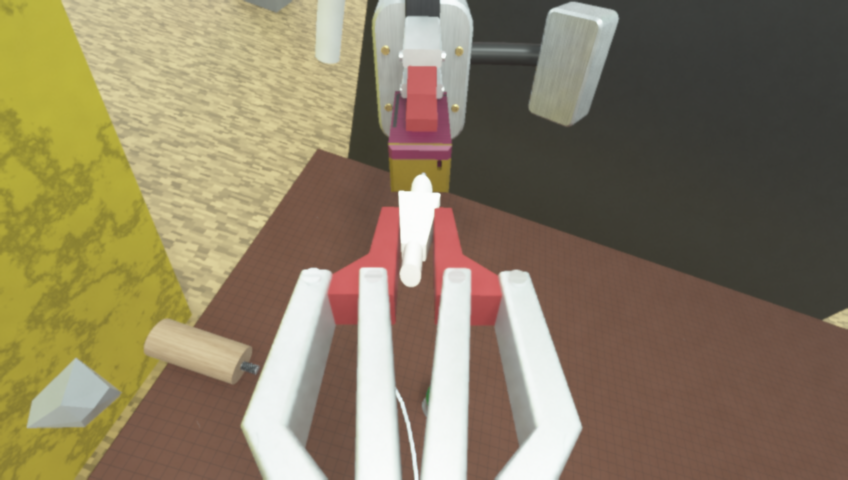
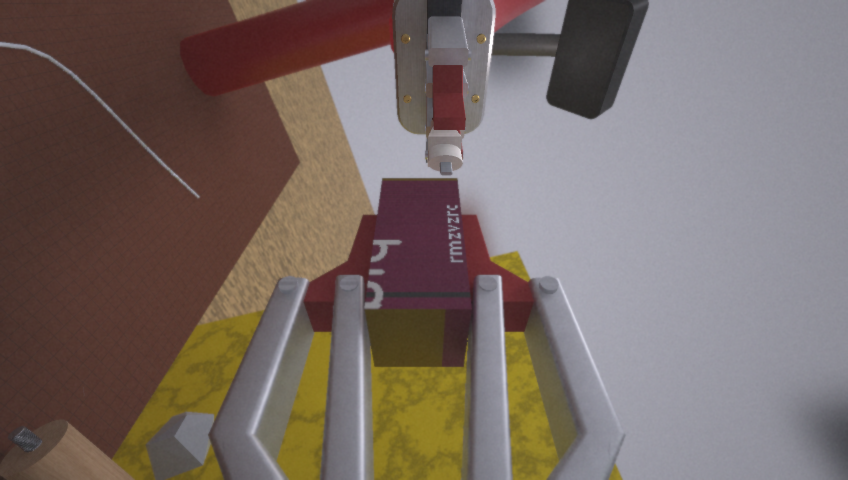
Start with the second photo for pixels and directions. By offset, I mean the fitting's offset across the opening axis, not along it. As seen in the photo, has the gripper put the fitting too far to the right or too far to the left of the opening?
It has put it too far to the right.
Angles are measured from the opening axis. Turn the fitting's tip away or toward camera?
away
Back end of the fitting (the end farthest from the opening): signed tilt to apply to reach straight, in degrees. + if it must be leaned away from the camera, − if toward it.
-4°
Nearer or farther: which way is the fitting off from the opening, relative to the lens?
Farther
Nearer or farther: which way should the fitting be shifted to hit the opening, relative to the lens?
Nearer
